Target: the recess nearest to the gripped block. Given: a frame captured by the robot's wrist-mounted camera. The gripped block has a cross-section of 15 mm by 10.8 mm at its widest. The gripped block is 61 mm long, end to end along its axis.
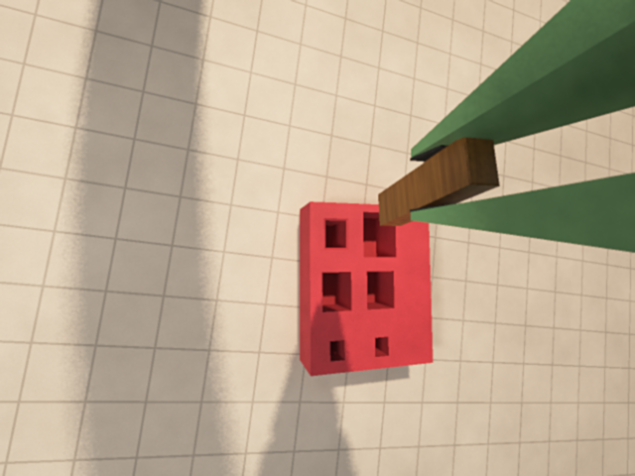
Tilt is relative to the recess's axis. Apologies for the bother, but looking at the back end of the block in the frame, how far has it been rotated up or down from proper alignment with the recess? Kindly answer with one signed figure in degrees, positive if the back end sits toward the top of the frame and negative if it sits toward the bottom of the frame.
+6°

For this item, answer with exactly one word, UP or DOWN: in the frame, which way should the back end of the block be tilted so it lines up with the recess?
DOWN

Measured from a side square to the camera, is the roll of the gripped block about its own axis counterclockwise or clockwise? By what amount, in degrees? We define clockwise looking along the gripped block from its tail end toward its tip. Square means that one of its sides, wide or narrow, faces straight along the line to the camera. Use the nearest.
clockwise, 27°
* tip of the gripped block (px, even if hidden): (389, 210)
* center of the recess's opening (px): (336, 234)
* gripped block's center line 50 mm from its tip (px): (457, 173)
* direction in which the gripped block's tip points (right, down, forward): [-0.27, 0.17, 0.95]
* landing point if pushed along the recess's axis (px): (335, 226)
